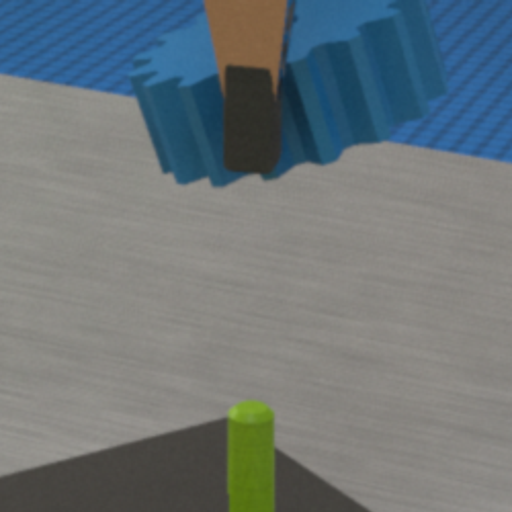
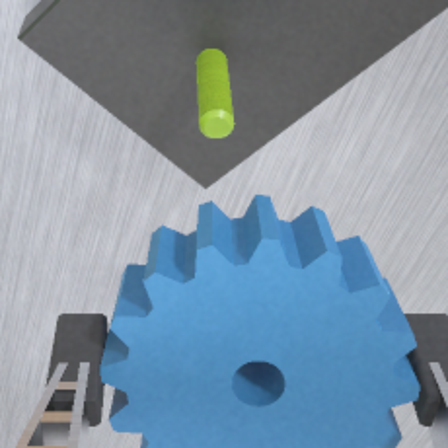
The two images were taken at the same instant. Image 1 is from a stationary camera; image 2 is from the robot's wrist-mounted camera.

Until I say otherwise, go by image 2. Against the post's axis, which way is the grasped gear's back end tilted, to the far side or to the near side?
near side
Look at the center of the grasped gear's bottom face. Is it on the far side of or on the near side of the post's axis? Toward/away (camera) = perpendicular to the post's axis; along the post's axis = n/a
far side
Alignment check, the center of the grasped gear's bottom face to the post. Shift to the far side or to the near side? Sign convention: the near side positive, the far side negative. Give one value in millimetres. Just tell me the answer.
8.8
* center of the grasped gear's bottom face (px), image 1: [304, 123]
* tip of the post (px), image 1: [251, 407]
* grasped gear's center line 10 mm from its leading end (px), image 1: [287, 67]
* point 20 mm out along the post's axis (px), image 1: [251, 302]
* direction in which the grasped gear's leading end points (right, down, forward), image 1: [0.27, 0.84, 0.47]
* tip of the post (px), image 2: [217, 127]
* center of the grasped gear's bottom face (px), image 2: [252, 324]
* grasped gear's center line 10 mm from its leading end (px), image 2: [255, 356]
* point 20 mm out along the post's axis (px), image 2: [221, 180]
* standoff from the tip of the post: 51.7 mm
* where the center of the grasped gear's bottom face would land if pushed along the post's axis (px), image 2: [233, 155]
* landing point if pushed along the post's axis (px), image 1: [302, 401]
